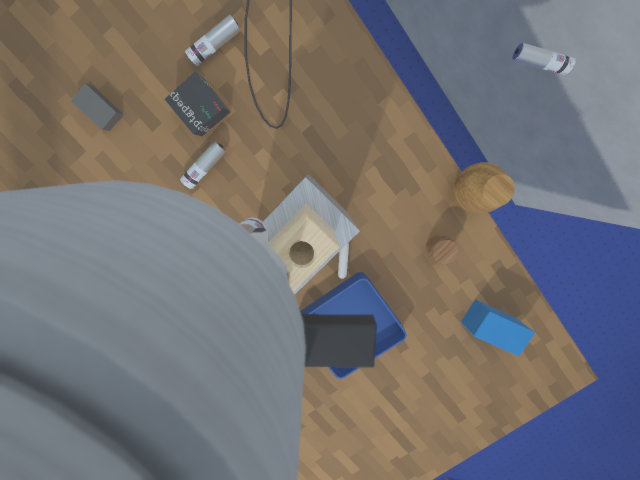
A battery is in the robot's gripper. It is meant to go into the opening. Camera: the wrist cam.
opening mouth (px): [301, 253]
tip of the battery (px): [253, 230]
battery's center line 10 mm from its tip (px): [250, 233]
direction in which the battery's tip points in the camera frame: [-0.03, -0.19, 0.98]
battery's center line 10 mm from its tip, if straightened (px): [250, 234]
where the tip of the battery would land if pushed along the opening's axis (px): [257, 226]
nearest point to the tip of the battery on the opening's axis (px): [300, 260]
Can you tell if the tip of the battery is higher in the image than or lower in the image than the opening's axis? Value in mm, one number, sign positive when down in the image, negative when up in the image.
-21
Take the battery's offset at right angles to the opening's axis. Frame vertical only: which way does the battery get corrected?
Toward the bottom
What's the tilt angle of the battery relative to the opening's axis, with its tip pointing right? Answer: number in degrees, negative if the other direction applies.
-1
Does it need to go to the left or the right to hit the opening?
right
